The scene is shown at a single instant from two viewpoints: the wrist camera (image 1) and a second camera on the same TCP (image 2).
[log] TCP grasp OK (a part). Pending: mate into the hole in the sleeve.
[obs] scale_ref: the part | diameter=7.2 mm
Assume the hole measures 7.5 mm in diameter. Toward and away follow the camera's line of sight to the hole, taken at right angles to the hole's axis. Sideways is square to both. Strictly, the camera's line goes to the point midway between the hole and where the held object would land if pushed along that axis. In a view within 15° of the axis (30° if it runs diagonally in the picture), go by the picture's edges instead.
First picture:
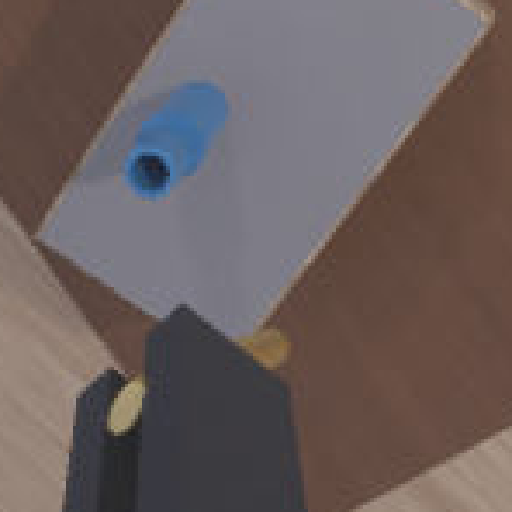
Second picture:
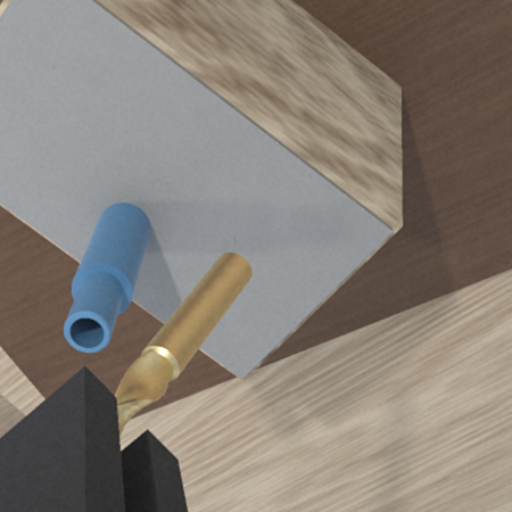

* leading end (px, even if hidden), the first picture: [270, 346]
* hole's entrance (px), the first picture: [149, 173]
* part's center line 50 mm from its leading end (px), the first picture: [187, 381]
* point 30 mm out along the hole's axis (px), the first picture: [109, 224]
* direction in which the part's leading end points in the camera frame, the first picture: [0.25, 0.01, 0.97]
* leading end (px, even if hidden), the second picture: [235, 266]
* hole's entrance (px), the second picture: [87, 333]
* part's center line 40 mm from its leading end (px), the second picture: [138, 392]
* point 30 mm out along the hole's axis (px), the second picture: [58, 413]
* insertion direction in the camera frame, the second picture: [0.18, -0.44, 0.88]
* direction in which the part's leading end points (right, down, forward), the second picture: [0.50, -0.50, 0.71]
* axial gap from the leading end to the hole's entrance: 9.8 mm
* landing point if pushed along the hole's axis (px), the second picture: [237, 245]
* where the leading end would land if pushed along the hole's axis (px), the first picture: [275, 324]

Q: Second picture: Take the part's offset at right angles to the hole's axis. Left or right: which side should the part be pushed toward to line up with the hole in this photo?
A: left

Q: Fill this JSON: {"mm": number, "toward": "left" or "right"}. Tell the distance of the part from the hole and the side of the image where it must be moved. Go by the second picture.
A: {"mm": 26.0, "toward": "left"}

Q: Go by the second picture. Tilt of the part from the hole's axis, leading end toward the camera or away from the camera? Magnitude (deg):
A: toward, 11 degrees

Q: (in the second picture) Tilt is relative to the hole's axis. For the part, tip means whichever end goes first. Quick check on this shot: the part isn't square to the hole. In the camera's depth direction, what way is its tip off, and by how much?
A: Toward the camera, 11°

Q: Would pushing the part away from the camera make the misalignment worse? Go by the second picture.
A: No

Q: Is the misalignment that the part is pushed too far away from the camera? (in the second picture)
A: No
